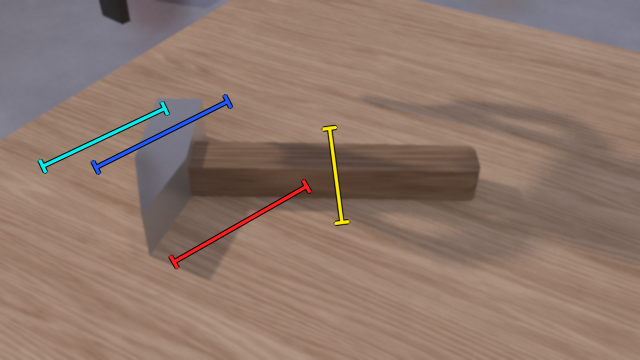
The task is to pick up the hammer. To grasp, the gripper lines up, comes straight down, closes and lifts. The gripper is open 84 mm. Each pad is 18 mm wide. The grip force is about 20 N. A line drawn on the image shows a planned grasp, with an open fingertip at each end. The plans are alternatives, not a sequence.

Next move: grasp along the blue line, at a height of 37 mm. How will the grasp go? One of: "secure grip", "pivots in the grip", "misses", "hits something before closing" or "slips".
misses

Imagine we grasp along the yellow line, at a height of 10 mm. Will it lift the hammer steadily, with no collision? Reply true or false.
false
